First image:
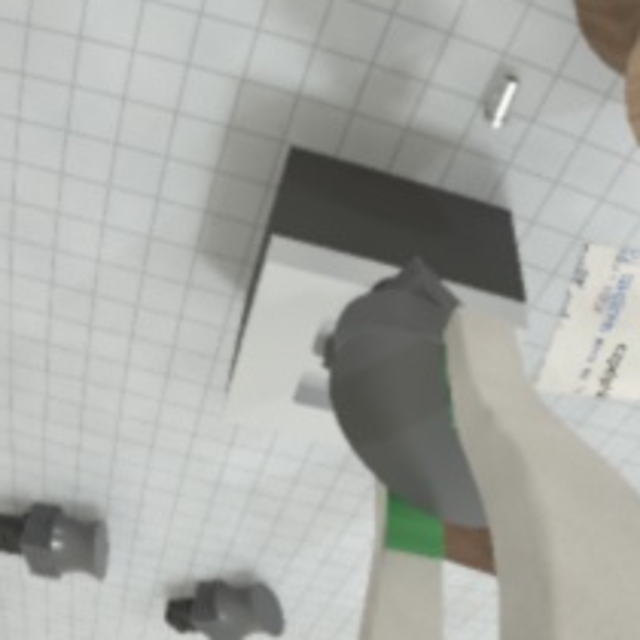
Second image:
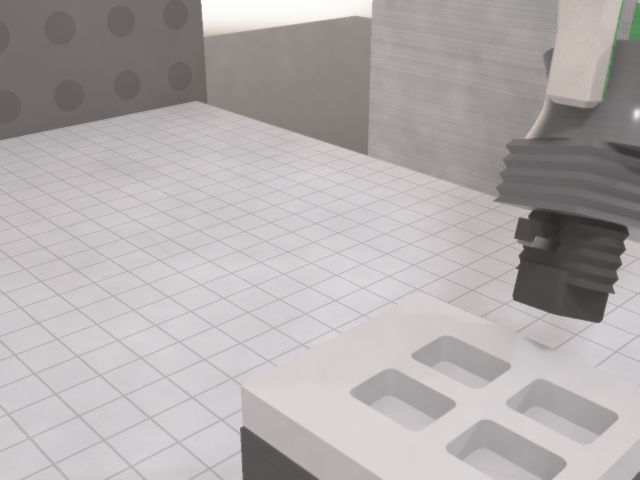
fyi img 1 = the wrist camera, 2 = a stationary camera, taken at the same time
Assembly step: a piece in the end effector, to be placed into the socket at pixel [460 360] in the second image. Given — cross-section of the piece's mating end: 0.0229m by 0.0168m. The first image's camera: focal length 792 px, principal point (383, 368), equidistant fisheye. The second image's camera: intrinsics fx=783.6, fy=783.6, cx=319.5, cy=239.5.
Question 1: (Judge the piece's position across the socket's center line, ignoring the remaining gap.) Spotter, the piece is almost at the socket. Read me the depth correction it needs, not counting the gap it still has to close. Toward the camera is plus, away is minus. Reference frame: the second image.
+16 mm
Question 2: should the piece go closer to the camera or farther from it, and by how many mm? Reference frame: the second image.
closer to the camera, 16 mm
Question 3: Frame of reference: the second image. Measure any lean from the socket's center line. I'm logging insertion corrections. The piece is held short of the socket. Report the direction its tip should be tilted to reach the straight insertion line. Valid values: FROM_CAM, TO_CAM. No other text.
FROM_CAM
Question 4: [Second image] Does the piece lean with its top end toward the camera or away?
away
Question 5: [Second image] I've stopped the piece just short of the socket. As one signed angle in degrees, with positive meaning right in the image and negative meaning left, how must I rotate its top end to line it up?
-6°
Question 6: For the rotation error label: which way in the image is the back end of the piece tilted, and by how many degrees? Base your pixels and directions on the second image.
Right, 6°
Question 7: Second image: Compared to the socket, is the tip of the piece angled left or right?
Left.
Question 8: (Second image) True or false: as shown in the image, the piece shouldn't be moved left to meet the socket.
False
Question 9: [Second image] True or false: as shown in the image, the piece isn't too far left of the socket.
True
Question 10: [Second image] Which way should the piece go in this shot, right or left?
It should go left.
